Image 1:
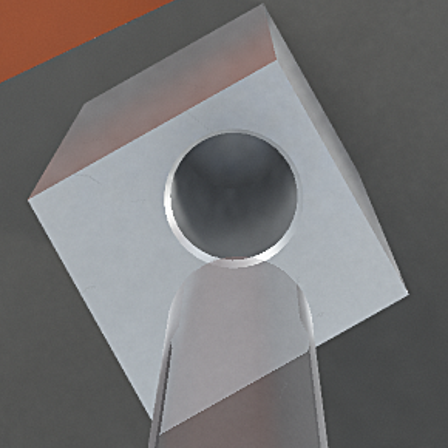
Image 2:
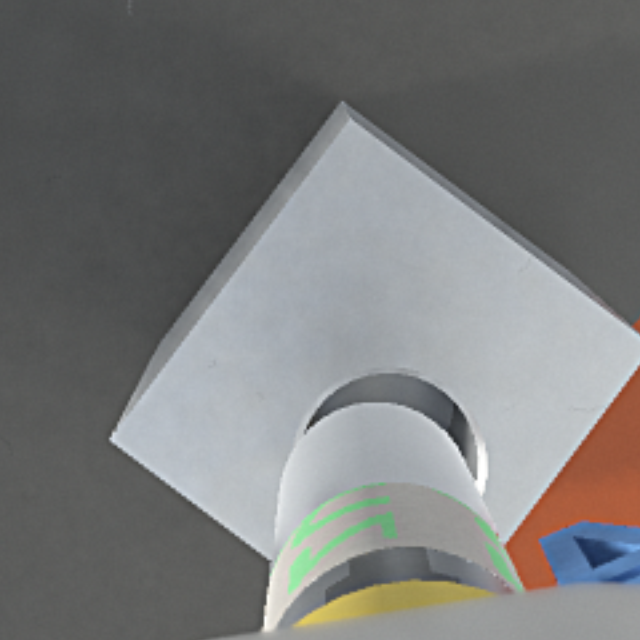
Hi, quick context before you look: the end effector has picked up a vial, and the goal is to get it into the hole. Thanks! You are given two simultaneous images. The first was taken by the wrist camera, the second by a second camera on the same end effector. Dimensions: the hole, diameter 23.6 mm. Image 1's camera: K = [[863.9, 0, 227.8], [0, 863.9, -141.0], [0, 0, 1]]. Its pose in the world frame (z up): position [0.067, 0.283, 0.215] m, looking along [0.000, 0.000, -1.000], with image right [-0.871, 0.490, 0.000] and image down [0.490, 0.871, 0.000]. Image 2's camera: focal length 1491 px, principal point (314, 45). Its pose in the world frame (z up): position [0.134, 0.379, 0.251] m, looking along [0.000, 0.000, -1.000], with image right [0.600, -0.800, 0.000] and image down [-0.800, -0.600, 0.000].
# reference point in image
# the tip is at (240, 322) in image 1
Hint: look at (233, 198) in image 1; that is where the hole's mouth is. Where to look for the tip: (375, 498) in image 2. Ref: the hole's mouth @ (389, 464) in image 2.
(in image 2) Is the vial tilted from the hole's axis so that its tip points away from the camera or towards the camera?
away
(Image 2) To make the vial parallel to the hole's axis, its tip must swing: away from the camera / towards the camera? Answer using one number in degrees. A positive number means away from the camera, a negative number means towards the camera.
-4
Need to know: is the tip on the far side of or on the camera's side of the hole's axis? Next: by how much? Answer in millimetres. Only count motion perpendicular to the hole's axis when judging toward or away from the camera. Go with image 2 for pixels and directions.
5.6 mm to the camera's side
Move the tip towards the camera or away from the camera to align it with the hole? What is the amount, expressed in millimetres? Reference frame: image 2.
5.6 mm away
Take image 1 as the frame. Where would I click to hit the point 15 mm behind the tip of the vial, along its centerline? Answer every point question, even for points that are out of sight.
(239, 390)
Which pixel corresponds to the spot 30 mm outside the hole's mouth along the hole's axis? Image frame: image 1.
(235, 277)
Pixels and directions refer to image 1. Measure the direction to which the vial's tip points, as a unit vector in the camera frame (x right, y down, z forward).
[0.02, -0.06, 1.00]
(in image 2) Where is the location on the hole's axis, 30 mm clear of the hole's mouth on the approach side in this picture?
(402, 540)
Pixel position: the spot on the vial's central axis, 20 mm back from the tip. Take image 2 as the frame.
(383, 547)
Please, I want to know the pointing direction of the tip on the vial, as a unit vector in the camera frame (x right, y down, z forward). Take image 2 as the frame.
[0.00, 0.06, 1.00]
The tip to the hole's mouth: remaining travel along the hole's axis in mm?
31.4 mm
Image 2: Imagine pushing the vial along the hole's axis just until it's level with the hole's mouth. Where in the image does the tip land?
(365, 425)
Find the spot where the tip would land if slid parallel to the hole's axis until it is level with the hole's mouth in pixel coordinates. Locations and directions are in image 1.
(237, 230)
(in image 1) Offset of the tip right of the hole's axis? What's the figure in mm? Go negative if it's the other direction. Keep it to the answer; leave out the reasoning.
0.6
